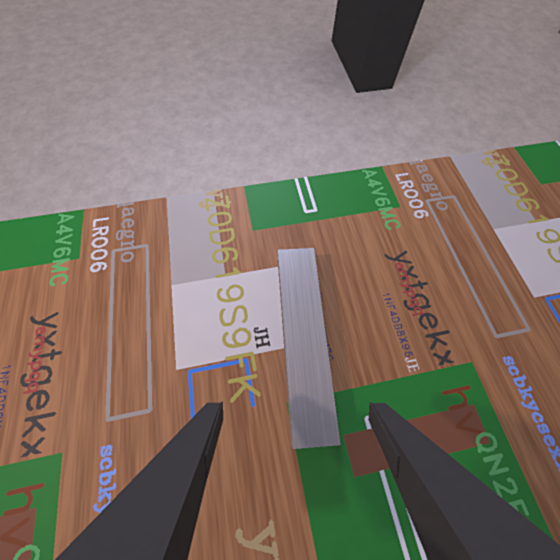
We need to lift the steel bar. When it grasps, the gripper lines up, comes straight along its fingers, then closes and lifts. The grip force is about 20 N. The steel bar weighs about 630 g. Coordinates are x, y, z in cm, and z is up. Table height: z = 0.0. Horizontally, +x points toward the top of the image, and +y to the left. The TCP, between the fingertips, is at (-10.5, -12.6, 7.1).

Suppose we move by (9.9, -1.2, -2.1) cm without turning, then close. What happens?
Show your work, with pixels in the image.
Open fingertips: (258, 247) and (358, 248)
Their height above the table: 5.0 cm
Way in: clear.
Between the pads: nothing. They close 3.2 cm short of it.
Answer: The fingers miss it, and close on air.

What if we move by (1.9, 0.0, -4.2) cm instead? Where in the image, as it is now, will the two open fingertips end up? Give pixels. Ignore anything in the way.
(236, 376) and (344, 377)

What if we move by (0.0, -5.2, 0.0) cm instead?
(336, 410) and (479, 410)

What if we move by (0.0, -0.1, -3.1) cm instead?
(234, 410) and (354, 410)

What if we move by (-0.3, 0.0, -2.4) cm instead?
(230, 415) and (356, 416)

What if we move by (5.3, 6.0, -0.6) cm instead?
(122, 304) and (245, 305)

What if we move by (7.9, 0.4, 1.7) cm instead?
(223, 242) and (352, 244)

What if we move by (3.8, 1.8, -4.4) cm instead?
(210, 346) and (313, 347)

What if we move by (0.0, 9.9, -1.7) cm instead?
(33, 410) and (165, 410)
